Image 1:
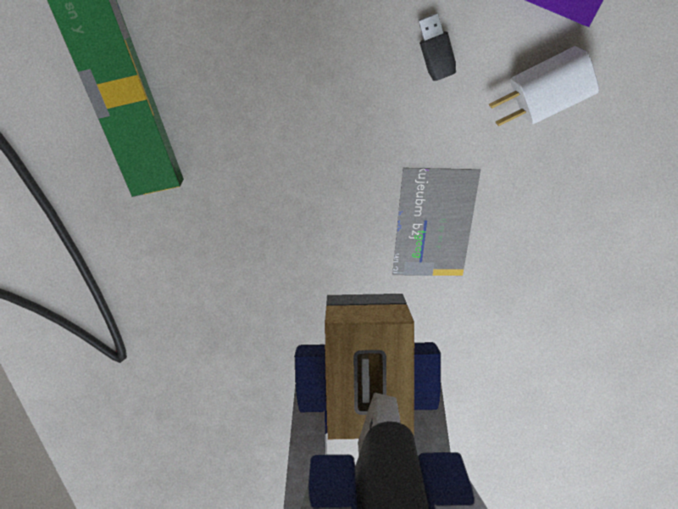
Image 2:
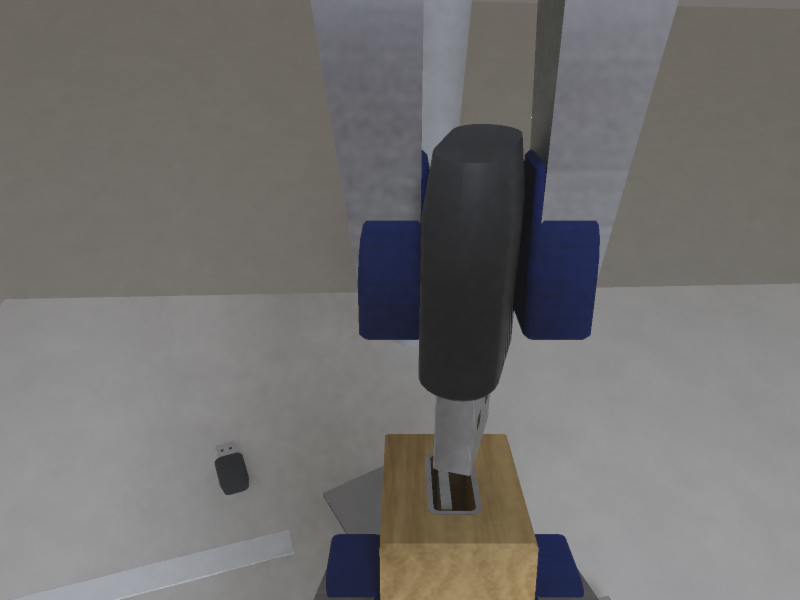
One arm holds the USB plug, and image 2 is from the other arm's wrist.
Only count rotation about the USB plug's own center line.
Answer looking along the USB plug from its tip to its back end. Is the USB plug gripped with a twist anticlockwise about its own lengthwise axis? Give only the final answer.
yes
